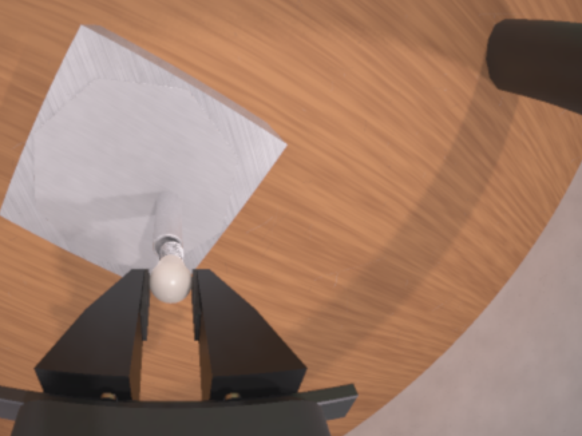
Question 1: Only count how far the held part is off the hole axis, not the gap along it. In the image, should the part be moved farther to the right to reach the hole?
No
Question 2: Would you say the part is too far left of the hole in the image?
No
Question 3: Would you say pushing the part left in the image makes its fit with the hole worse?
No
